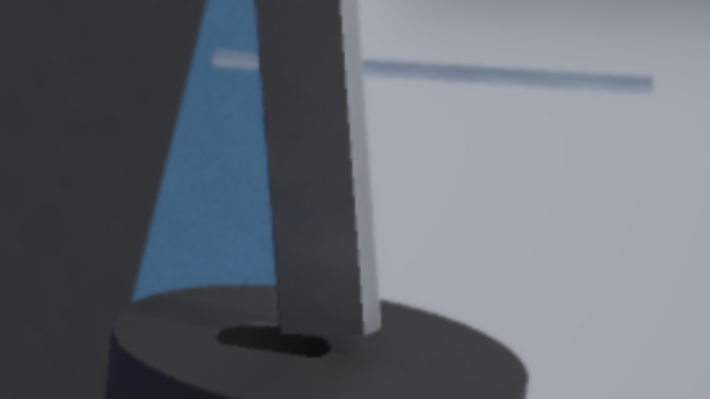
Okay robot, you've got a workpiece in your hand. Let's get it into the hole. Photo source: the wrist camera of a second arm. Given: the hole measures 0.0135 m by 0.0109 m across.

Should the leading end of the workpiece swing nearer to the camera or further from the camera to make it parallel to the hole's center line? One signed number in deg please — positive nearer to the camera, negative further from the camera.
-1

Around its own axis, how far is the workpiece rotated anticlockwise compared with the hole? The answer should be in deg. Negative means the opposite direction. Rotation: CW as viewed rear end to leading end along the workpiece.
-9

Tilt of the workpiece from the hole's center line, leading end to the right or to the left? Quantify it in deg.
right, 11°

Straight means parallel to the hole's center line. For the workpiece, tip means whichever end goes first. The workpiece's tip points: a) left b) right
b

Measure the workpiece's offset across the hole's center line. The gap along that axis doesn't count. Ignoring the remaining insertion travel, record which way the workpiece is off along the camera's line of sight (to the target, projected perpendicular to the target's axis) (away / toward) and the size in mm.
Away, 1.9 mm
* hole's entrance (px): [273, 340]
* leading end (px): [330, 327]
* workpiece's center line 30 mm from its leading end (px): [311, 77]
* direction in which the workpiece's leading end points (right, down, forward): [0.08, 0.99, 0.07]
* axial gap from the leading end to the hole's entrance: 1.9 mm
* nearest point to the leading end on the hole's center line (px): [274, 324]
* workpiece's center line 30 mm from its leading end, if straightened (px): [358, 78]
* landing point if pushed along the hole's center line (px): [328, 342]
